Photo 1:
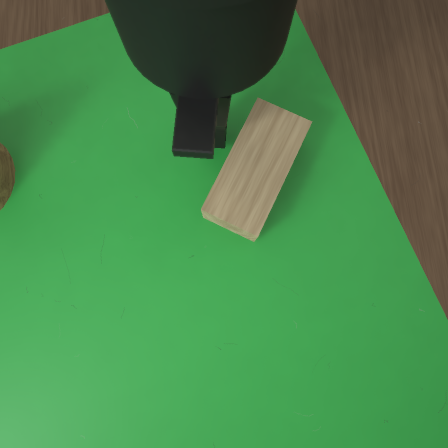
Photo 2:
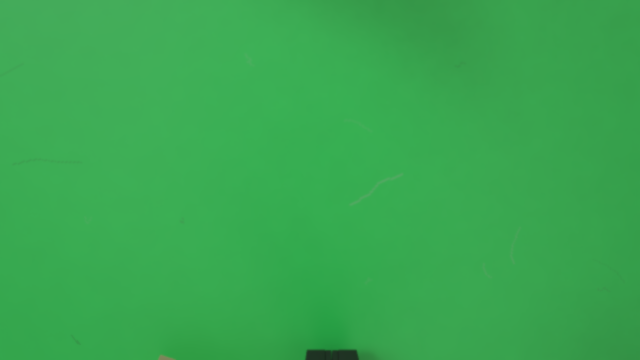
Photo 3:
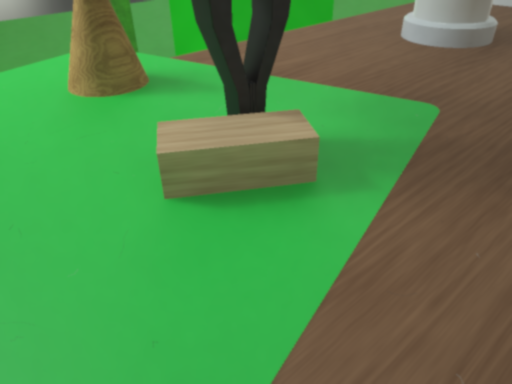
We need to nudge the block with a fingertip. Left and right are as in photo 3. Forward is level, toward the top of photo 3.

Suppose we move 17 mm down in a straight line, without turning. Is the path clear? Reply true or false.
false
